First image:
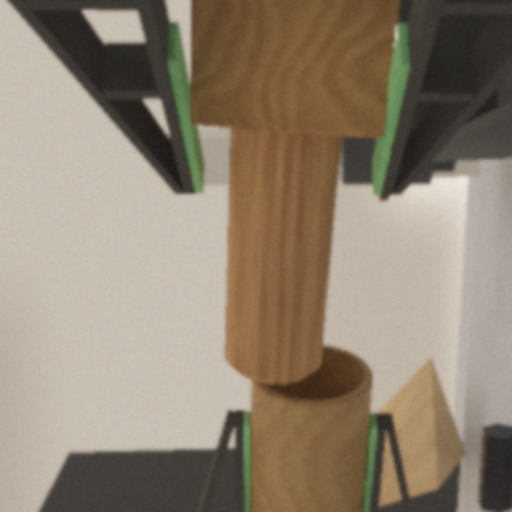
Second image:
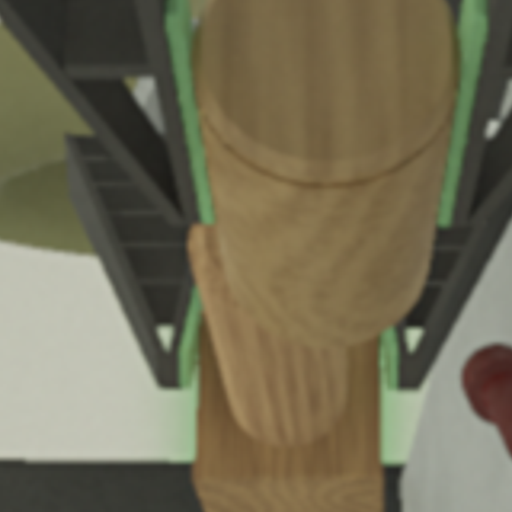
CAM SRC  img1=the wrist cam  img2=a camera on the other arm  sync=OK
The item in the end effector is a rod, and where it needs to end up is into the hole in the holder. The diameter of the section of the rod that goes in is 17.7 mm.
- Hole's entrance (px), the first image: (311,371)
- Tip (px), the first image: (272,366)
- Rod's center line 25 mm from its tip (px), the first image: (280,233)
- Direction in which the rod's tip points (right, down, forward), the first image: [-0.07, 0.86, 0.51]
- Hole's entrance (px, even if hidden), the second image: (326,253)
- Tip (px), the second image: (262,233)
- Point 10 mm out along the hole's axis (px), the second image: (326,291)
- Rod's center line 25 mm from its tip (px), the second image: (278,332)
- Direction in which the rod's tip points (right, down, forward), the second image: [-0.04, -0.28, -0.96]
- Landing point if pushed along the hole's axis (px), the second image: (261,220)
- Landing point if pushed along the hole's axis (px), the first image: (272,382)

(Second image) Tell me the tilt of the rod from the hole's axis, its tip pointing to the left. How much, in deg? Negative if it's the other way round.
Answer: +2.3

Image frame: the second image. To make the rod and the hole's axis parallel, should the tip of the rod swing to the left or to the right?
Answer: Right

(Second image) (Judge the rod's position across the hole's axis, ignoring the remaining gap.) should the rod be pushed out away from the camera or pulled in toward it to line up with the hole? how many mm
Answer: pulled in toward the camera, 4 mm

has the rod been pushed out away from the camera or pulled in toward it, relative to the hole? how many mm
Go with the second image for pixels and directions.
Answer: pushed out away from the camera, 4 mm

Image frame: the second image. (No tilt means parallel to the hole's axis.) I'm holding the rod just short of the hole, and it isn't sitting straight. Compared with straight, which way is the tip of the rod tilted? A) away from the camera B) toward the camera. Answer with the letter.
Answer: A

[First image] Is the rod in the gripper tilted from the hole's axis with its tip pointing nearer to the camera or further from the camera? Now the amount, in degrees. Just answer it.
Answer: 3.5 deg nearer

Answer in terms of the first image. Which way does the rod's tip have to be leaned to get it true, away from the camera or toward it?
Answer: Away

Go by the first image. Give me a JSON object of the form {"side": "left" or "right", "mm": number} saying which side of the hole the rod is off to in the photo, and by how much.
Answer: {"side": "left", "mm": 7}

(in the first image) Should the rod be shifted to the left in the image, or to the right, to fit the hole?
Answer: It should be shifted to the right.
